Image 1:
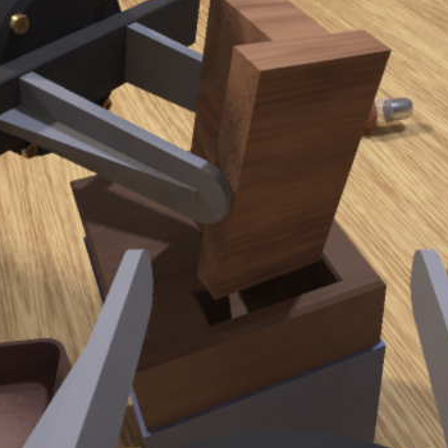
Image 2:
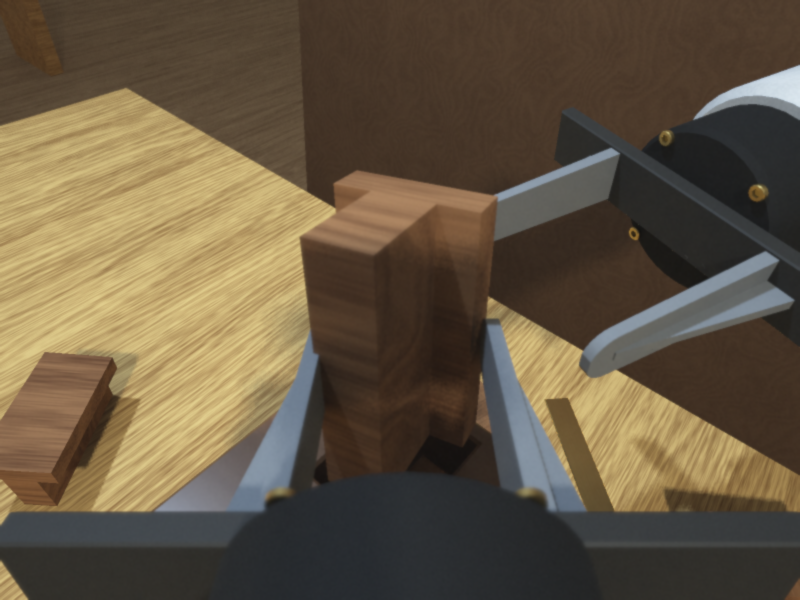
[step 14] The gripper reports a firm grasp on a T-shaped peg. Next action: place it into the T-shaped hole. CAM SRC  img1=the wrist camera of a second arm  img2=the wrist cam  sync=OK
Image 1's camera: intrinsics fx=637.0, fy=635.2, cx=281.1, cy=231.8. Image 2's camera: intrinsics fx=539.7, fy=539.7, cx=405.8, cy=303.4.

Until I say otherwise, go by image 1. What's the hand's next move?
Swing the T-shaped peg's upper end 13.0° left and 2.4° away from the camera, pivoting on its tip. Twist it 11.6° clockwise, as seen from its upper end. Move the T-shaped peg 3.9 mm right. Then slide it straight in.
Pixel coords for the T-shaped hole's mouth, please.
[250, 257]
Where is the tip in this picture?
[236, 238]
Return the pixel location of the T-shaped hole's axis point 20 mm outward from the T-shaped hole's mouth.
[246, 208]
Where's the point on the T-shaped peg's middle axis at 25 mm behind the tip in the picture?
[249, 175]
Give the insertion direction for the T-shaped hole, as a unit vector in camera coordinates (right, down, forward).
[0.03, 0.75, 0.66]
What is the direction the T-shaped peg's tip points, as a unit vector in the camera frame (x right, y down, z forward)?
[-0.20, 0.72, 0.66]
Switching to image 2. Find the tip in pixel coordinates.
[390, 443]
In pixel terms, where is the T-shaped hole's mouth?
[383, 446]
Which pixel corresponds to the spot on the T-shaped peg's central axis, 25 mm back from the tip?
[388, 377]
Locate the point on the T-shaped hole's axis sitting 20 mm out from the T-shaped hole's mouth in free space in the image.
[387, 409]
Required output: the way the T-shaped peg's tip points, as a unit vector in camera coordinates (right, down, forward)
[0.00, 0.84, 0.54]
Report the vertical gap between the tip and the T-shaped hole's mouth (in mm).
7.9 mm
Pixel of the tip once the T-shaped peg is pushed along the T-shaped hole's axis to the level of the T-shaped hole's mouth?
[388, 457]
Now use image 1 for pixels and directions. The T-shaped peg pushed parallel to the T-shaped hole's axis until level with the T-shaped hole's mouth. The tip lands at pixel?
[238, 257]
